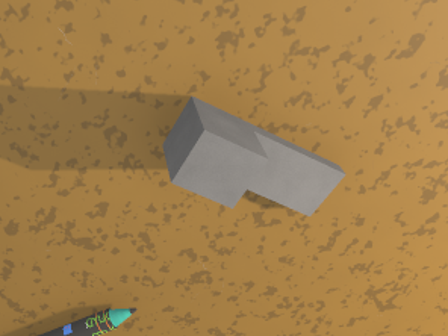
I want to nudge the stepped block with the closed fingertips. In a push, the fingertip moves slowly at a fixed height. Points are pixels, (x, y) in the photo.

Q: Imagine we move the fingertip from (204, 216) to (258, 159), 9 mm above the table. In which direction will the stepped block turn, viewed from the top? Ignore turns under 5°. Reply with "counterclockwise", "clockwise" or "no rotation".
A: counterclockwise
